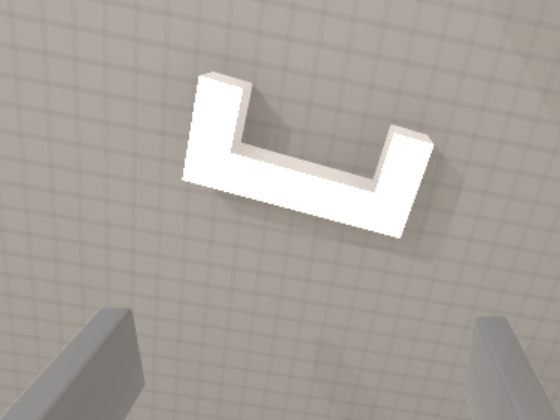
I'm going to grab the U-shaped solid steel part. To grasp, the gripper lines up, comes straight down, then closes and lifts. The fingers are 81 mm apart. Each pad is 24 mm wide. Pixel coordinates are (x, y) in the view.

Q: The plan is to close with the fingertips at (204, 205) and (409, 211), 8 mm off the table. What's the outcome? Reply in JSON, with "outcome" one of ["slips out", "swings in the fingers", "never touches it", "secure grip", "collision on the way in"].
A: {"outcome": "collision on the way in"}
